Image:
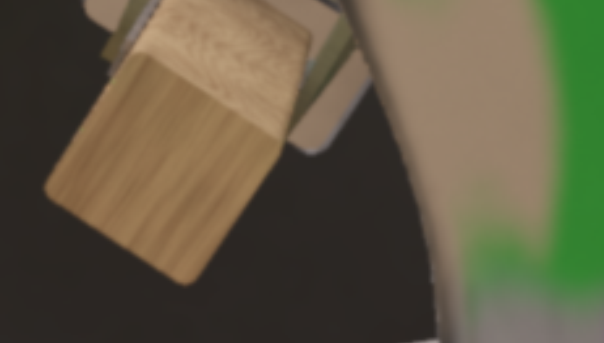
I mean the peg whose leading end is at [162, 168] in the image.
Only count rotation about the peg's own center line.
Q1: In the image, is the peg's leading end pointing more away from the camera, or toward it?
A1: toward
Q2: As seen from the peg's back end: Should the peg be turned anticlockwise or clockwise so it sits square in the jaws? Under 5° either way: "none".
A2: none
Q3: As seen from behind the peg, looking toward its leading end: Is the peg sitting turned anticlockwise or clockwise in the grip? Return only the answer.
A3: anticlockwise
